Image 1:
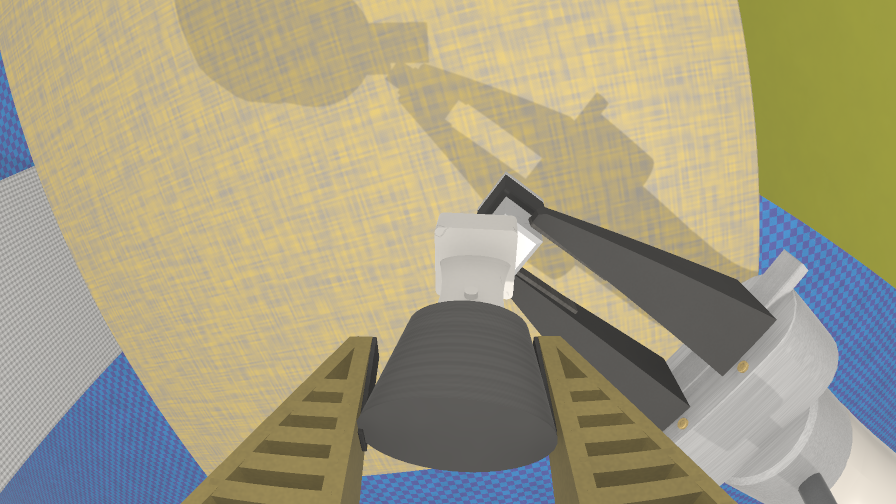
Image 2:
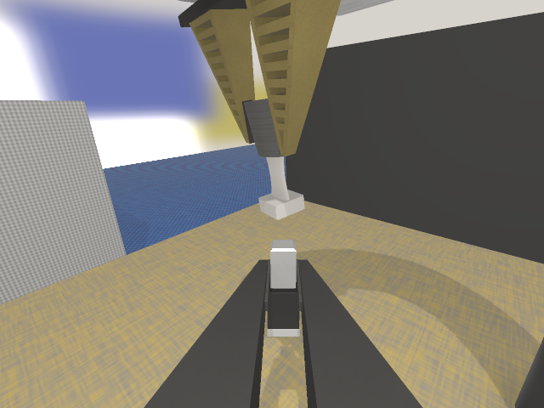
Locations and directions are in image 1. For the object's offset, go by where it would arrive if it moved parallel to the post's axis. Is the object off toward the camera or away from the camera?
toward the camera

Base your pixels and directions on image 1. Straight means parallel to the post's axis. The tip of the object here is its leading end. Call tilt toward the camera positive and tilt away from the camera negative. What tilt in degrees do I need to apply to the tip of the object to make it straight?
-10°

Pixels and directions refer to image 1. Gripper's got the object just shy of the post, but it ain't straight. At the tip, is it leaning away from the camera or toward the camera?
Toward

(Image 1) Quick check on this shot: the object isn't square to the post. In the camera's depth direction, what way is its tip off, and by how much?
Toward the camera, 10°

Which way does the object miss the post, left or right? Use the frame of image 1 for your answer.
left

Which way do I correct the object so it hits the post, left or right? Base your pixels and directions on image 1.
right

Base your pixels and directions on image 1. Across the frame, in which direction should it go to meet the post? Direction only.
right

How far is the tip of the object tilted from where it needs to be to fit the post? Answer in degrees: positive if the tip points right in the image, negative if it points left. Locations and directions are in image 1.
-2°

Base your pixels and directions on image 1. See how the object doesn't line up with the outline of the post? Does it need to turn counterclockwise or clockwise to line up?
clockwise

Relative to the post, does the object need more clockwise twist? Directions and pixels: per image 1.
Yes.

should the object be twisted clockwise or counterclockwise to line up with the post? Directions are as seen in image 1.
clockwise
